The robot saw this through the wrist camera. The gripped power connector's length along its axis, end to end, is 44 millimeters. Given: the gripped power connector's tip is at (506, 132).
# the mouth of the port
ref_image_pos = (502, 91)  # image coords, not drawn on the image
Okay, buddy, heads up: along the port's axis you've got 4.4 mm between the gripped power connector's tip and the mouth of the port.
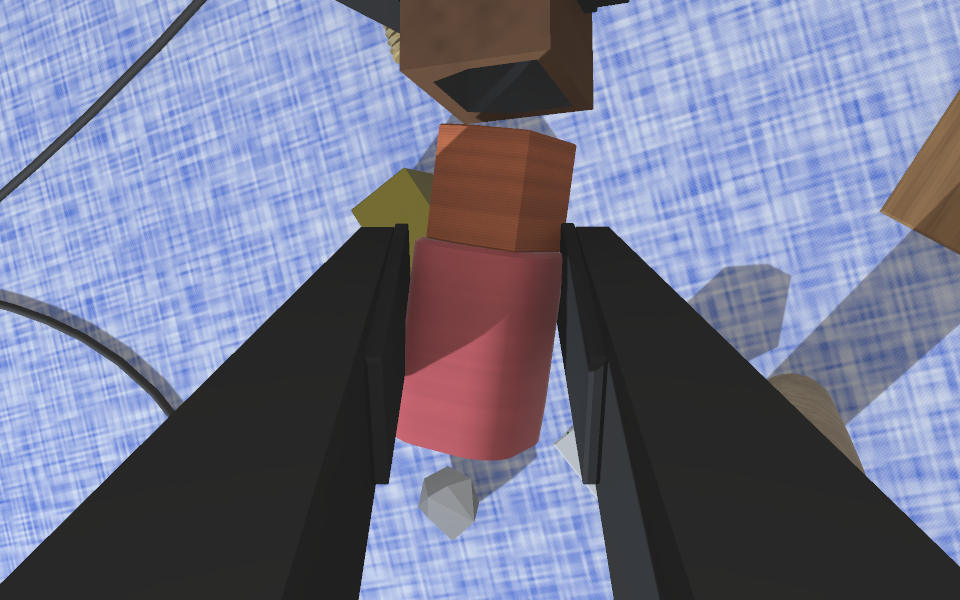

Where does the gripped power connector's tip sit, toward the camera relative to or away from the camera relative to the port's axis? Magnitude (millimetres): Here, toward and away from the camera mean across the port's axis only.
Away, 4.4 mm
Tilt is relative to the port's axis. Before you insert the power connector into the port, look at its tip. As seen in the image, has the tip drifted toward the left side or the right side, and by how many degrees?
The right side, 8 degrees
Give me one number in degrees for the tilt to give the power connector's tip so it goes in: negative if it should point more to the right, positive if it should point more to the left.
+8°
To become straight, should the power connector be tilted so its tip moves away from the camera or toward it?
It should be tilted so its tip moves away from the camera.
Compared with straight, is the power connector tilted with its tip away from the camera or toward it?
It's tilted with its tip toward the camera.
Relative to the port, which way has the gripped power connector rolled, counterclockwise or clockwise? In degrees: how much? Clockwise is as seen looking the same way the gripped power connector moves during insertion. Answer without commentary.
Counterclockwise, 5 degrees
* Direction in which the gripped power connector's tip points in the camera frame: [0.12, -0.99, -0.12]
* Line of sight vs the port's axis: 70 degrees
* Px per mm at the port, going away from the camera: 2.6
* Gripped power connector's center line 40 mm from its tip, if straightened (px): (507, 421)
